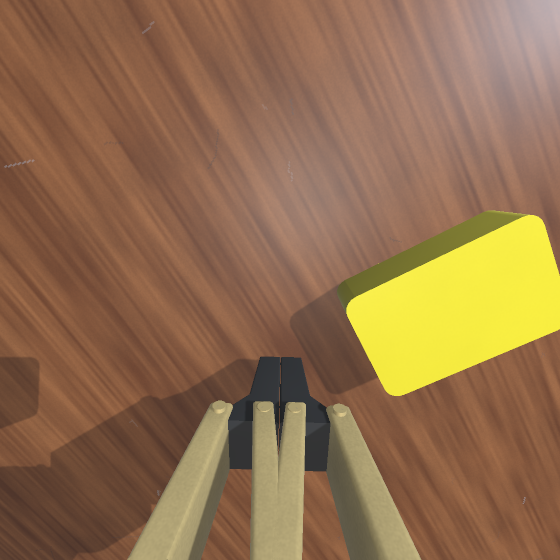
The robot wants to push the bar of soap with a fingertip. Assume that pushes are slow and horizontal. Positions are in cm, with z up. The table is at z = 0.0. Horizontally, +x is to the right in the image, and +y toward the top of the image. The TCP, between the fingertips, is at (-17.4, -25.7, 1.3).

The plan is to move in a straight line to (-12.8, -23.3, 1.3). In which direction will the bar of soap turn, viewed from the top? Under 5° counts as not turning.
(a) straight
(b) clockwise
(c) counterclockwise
a

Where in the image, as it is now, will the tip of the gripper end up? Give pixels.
(386, 330)

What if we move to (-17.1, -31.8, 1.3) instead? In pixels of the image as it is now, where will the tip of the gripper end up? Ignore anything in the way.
(287, 479)

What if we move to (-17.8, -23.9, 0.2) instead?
(273, 331)

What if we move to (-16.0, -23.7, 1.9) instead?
(314, 344)
